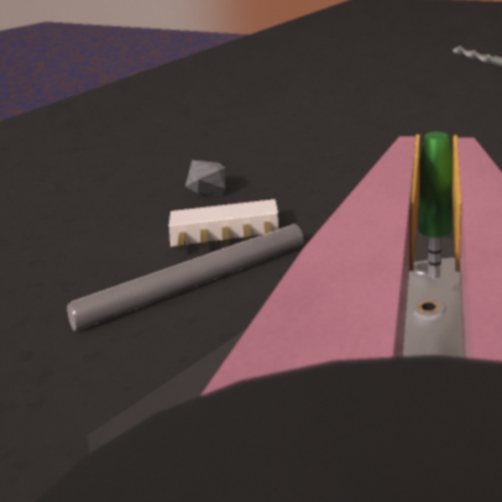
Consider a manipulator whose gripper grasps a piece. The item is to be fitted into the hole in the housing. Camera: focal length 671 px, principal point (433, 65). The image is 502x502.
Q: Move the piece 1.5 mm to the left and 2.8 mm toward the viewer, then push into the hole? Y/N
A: Yes. It's already straight, so go ahead.
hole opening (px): (428, 306)
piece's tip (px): (434, 276)
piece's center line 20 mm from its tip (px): (435, 209)
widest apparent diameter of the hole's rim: 15 px
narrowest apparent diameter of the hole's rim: 9 px
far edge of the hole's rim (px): (428, 302)
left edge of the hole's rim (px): (421, 306)
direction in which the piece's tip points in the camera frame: [-0.01, 0.97, 0.23]
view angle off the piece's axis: 59 degrees
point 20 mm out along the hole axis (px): (429, 239)
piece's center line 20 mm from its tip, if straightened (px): (435, 209)
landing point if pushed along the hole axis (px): (434, 300)
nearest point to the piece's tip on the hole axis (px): (428, 282)
